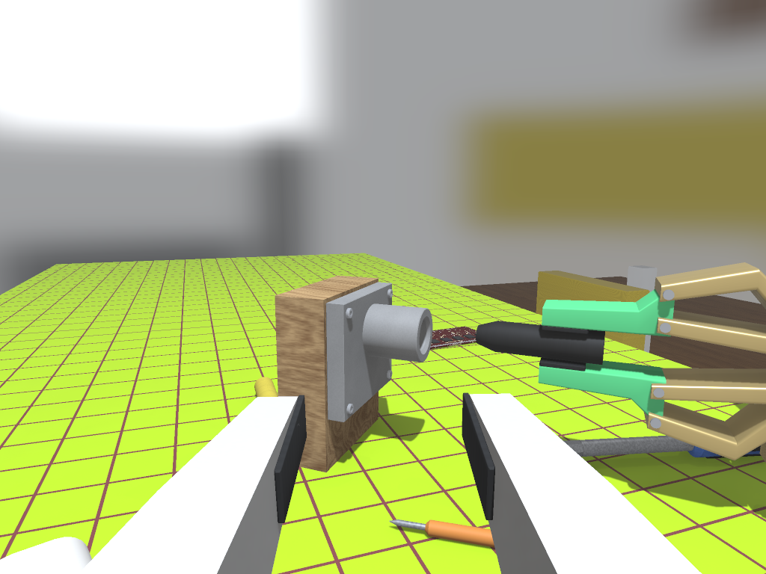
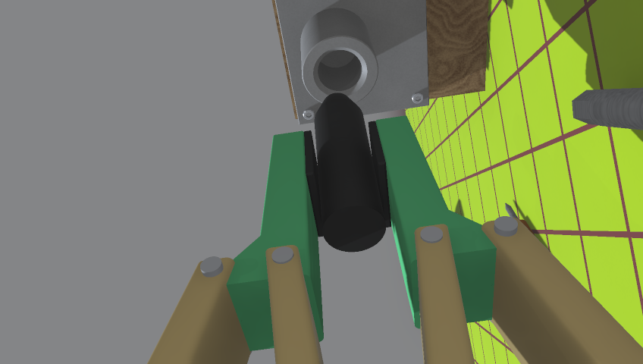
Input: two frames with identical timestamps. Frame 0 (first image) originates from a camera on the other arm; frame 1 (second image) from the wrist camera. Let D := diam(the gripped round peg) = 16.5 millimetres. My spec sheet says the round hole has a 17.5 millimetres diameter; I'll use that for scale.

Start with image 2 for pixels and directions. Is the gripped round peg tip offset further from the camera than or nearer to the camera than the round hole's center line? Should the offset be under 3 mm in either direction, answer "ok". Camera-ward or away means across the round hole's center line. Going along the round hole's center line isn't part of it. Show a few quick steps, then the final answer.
Image 2: tip at [336, 105], round hole at [340, 73]
Image 1: tip at [478, 334], round hole at [425, 335]
Let g be the gap along the axis, d the offset away from image 2's camera, and s the offset to the right in image 2
s ≈ -3.1 mm
In image 2 it looks 10.7 mm out along the axis: 0.43 g + 0.9 d + 0.01 s = 10.7
In image 1 it looks 28.1 mm out along the axis: 0.96 g - 0.27 d + 0.08 s = 28.1
Solving: g = 29.0 mm, d = -1.9 mm
Answer: ok
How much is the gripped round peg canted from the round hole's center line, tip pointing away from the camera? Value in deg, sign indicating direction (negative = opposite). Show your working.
If it were straight, the gripped round peg would be seen about 29° from end-on
It's seen about 31° from end-on
Its tail end leans 31 - 29 = 2° further from the camera, so its tip points nearer to the camera
Answer: -2
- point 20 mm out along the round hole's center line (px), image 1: [460, 339]
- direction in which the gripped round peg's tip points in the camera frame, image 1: [-0.91, -0.07, 0.40]
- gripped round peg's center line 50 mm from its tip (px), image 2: [350, 198]
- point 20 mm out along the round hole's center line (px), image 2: [344, 96]
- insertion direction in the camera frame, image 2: [-0.05, -0.59, 0.80]
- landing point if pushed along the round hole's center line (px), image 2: [331, 69]
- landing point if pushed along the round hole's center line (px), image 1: [426, 329]
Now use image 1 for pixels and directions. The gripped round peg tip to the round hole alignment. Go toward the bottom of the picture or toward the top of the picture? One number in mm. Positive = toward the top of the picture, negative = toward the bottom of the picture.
-3.5
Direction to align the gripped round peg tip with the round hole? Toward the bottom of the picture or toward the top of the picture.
down
